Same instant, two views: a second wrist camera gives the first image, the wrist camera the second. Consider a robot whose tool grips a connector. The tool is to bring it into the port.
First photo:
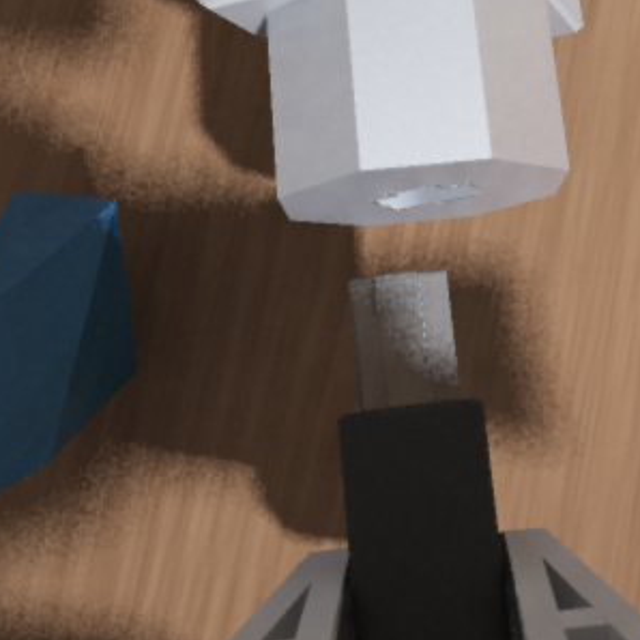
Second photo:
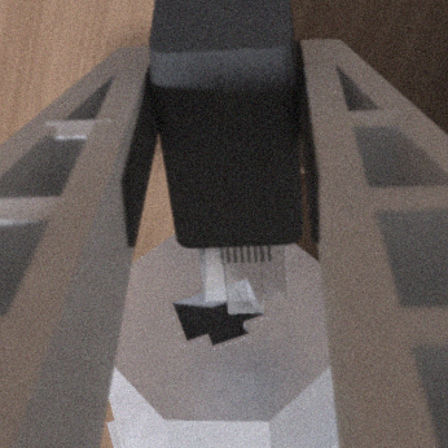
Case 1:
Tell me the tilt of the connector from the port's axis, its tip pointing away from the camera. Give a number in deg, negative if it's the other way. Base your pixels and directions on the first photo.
-1

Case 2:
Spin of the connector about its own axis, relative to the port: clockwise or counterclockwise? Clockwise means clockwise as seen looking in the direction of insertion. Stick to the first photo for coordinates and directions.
Clockwise

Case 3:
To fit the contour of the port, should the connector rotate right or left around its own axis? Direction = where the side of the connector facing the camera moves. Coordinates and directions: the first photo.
Left

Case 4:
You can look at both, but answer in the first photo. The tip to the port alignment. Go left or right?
Right

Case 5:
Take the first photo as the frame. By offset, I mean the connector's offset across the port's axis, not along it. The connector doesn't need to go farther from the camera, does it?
Yes, it does.

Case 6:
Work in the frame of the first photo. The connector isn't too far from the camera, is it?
No, it isn't.
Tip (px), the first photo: [398, 277]
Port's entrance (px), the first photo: [430, 196]
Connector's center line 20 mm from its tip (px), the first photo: [415, 450]
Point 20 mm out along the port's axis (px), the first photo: [446, 358]
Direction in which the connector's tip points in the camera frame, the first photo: [-0.12, -0.96, 0.27]
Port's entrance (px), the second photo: [217, 308]
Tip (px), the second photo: [246, 282]
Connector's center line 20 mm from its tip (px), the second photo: [236, 185]
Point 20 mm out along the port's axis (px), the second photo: [207, 222]
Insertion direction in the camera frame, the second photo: [0.07, 0.77, 0.63]
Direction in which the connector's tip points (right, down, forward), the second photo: [0.08, 0.79, 0.61]
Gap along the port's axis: 10.1 mm
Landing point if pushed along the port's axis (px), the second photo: [249, 324]
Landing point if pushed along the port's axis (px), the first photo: [391, 196]
